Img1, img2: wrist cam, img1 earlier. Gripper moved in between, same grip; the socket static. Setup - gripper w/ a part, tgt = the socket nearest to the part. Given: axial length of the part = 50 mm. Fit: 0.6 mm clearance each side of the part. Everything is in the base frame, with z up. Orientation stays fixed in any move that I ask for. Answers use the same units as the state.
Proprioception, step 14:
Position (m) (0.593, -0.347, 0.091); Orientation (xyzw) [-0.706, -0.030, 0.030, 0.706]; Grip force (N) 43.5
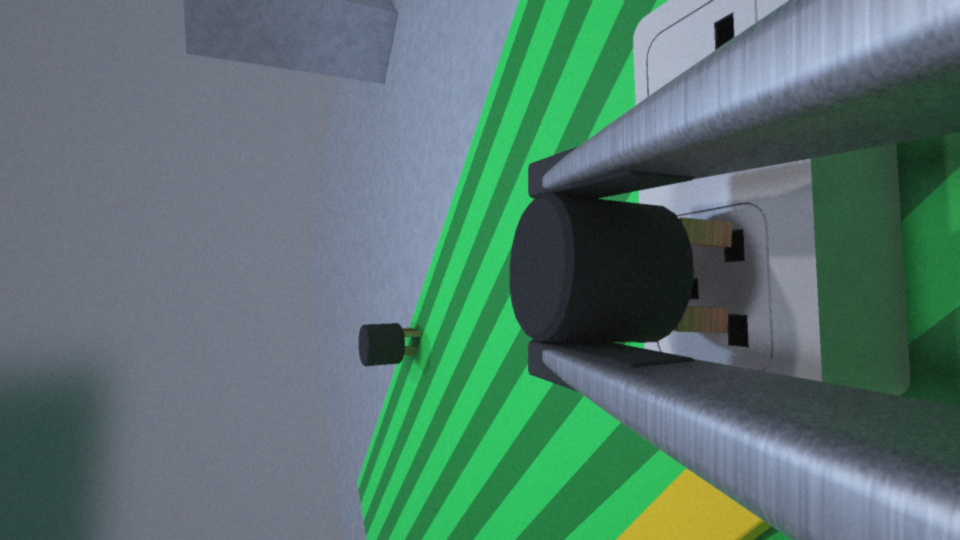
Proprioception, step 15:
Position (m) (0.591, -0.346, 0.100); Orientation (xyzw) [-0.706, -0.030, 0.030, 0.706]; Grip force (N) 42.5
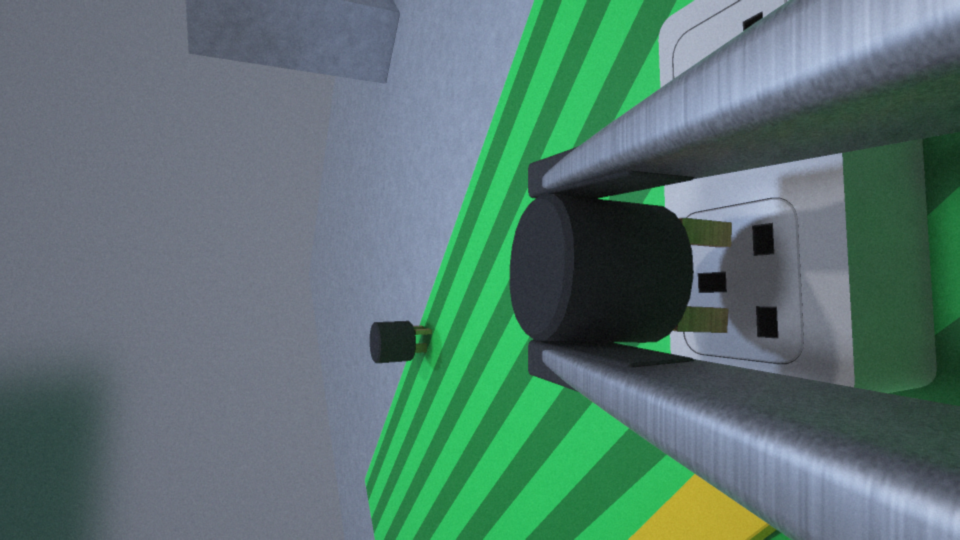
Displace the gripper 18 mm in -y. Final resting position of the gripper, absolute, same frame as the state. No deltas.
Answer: (0.591, -0.364, 0.100)
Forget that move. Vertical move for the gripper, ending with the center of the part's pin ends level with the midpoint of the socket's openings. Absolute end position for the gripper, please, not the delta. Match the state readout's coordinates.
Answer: (0.591, -0.346, 0.088)
